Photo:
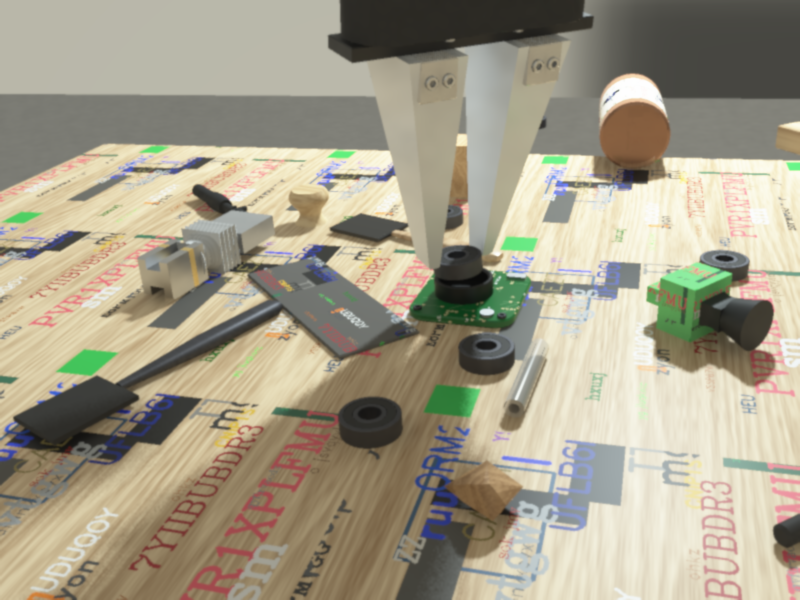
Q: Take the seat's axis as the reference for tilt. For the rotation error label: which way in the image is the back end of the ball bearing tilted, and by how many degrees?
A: Left, 3.6°
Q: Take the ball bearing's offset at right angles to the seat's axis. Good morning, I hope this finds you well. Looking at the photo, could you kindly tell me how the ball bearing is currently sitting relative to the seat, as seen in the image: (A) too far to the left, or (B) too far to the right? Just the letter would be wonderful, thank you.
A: A
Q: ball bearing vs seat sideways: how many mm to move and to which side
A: 2.6 mm, right
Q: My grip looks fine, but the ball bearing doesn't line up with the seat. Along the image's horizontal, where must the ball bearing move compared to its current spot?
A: To the right of it.
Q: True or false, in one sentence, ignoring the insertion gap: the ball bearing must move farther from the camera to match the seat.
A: True, it must move farther from the camera.
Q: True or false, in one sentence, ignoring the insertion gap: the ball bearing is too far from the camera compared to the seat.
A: False, it is not too far from the camera.
